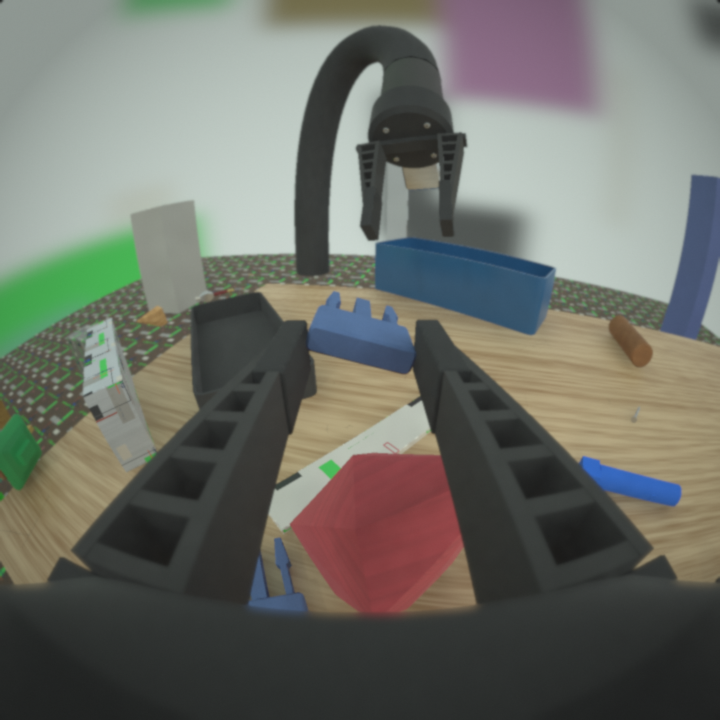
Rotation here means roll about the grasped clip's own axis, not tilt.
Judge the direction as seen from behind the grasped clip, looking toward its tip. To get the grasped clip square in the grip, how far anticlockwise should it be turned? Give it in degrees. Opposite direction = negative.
16
